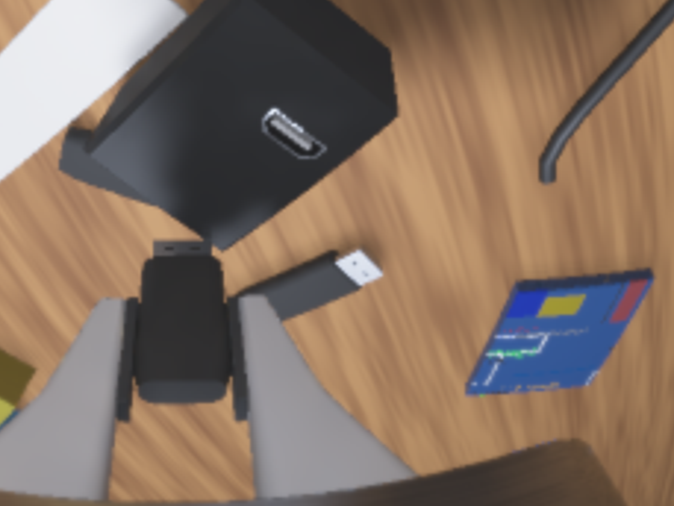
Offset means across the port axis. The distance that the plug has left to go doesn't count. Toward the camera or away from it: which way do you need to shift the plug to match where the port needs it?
Toward

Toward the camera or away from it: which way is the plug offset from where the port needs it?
Away

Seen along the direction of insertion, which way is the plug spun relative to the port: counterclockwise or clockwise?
It's spun counterclockwise.

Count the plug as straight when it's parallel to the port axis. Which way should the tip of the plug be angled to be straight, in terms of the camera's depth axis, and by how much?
Toward the camera, 11°

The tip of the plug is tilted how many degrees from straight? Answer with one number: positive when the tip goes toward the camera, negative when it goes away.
-11°

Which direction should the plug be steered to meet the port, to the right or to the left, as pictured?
It should be steered to the right.

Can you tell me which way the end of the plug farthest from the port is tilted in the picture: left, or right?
Right
